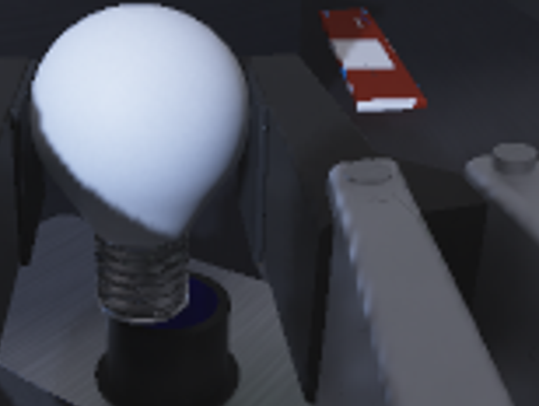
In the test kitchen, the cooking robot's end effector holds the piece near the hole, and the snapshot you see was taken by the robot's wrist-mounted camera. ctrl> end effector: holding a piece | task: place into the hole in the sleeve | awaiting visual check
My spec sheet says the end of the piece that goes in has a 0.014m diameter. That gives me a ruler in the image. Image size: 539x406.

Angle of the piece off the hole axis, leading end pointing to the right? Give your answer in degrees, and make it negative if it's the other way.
0
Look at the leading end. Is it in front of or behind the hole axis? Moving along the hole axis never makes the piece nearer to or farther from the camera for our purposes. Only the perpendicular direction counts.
In front
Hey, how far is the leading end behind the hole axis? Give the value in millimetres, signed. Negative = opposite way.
-3
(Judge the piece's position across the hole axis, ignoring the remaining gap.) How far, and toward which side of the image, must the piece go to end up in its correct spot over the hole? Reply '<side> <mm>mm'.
right 4mm
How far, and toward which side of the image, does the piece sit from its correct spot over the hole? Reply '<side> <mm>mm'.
left 4mm
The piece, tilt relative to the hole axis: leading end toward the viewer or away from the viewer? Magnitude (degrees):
0°
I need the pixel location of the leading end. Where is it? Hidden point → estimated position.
[142, 300]
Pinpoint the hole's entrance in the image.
[167, 301]
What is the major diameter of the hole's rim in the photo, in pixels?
101 px
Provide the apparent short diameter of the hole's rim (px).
55 px
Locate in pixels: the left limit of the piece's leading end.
[97, 300]
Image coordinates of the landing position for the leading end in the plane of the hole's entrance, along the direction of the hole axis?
[142, 313]
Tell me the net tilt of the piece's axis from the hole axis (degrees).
0°
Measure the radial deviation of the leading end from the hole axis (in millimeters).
5 mm
